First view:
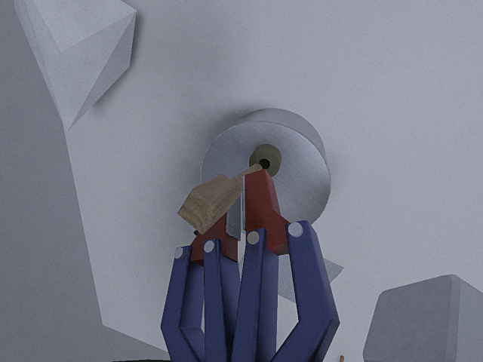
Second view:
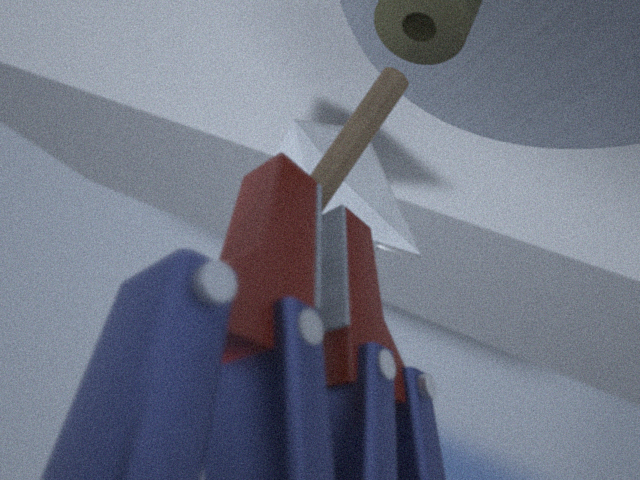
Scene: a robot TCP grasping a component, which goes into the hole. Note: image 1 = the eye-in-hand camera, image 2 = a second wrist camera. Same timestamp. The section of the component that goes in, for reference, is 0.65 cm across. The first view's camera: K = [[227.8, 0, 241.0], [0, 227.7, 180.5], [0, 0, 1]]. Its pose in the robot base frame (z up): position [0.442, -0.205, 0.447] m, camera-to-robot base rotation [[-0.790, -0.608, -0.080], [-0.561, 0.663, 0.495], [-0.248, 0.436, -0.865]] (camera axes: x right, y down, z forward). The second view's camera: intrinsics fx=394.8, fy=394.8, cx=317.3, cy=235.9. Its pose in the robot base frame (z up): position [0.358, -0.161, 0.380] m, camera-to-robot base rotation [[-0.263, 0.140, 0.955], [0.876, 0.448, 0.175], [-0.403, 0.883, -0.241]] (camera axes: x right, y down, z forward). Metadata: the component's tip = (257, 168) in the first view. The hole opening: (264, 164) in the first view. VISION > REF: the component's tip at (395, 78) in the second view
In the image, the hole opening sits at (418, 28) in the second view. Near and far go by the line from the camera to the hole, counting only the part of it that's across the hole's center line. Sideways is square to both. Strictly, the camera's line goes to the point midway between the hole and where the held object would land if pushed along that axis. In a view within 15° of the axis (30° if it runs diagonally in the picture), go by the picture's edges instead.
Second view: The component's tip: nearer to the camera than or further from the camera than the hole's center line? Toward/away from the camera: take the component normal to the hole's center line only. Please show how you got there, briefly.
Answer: The second view: leading end at (395, 78), hole at (418, 28)
The first view: leading end at (257, 168), hole at (264, 164)
Let g be the gap along the axis, d the offset away from the second view's camera, and s the offset to the right in the second view
s ≈ -0.1 mm
In the second view it looks 10.0 mm out along the axis: 0.72 g + 0.7 d = 10.0
In the first view it looks -2.8 mm across the axis (right is positive): -1.0 d - 0.09 s = -2.8
Solving: g = 11.2 mm, d = 2.8 mm
=> further
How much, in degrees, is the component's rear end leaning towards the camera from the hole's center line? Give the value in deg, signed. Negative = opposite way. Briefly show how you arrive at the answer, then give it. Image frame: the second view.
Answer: If it were straight, the component would be seen about 52° from end-on
It's seen about 61° from end-on
Its rear end leans 61 - 52 = 9° further from the camera, so its leading end points nearer to the camera
=> -9
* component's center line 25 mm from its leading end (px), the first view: (244, 177)
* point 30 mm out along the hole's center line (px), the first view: (255, 185)
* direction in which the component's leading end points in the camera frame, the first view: [0.30, -0.23, 0.93]
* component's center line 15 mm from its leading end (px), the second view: (356, 135)
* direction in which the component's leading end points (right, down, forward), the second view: [0.56, -0.82, 0.09]
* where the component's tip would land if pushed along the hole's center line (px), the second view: (413, 38)
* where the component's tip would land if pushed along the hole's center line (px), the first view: (260, 162)
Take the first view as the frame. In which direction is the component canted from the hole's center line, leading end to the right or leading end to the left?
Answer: right
